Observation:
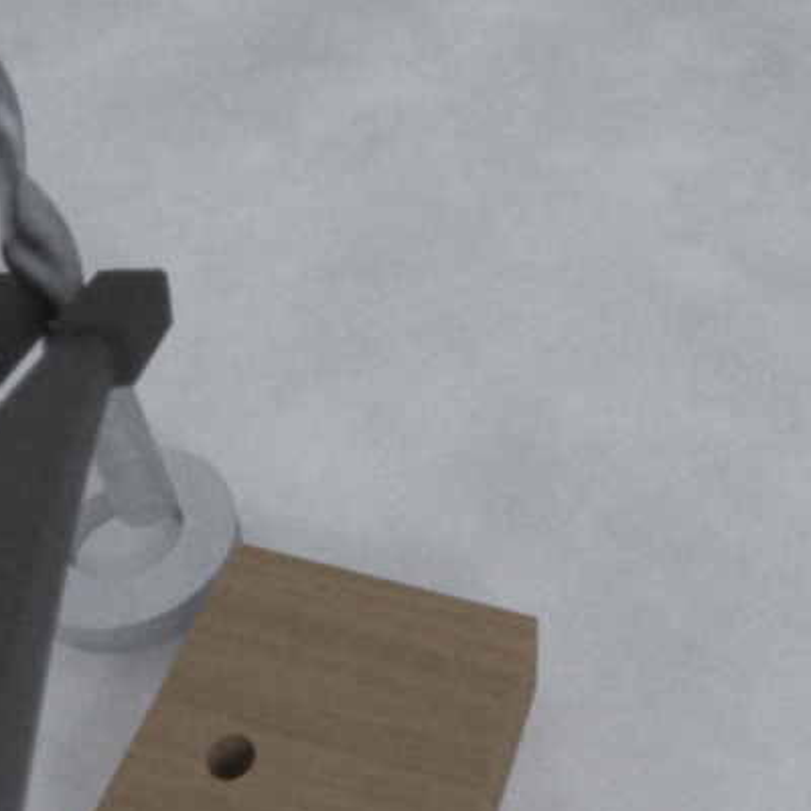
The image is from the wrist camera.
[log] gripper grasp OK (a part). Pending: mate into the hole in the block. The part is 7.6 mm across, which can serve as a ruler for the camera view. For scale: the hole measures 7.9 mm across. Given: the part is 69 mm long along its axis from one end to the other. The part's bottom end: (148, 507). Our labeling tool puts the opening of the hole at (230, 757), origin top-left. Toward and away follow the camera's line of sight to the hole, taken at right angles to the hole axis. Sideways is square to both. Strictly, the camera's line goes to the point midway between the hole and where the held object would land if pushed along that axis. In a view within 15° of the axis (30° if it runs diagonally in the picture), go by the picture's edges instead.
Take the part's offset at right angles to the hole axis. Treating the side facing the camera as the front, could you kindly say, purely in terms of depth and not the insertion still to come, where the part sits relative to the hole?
Behind it
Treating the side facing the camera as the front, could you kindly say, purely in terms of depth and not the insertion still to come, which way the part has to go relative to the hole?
Toward the front
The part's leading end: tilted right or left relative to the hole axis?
right
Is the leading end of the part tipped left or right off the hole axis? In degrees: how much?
right, 3.1°
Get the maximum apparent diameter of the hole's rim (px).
52 px
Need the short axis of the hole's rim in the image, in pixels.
44 px
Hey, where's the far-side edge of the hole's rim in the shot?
(223, 736)
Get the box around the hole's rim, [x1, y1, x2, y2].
[205, 734, 255, 780]
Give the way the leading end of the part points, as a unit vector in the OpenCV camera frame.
[0.09, 0.73, 0.68]
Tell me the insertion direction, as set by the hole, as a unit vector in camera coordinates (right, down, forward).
[0.02, 0.72, 0.70]
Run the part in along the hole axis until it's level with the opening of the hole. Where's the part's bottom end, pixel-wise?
(226, 742)
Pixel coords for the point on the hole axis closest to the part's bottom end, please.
(153, 524)
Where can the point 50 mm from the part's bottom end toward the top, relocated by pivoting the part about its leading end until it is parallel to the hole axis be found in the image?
(47, 202)
